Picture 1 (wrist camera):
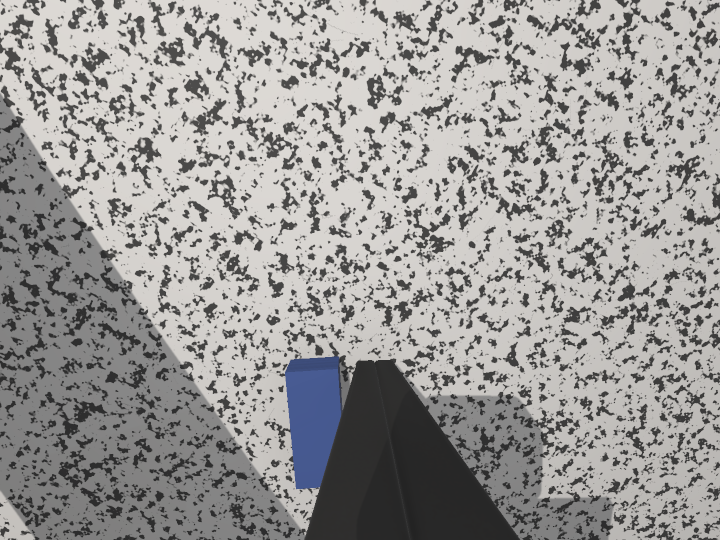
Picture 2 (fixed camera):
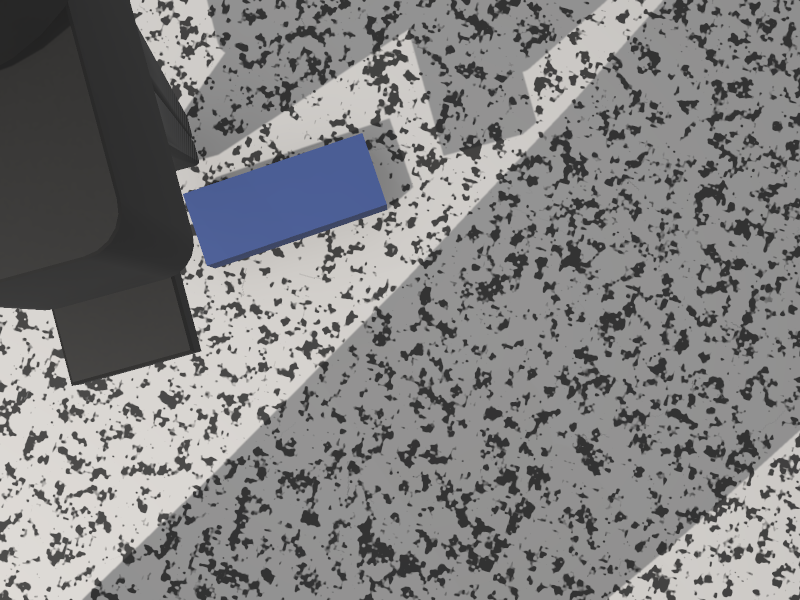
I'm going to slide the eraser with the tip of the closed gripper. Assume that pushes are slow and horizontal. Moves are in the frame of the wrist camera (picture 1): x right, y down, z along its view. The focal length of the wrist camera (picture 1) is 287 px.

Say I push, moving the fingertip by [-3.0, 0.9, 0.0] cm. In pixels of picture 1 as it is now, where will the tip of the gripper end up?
[299, 389]

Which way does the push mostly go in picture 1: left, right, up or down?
left

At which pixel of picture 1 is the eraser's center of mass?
[317, 421]

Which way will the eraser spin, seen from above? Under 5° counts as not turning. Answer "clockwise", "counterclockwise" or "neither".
counterclockwise
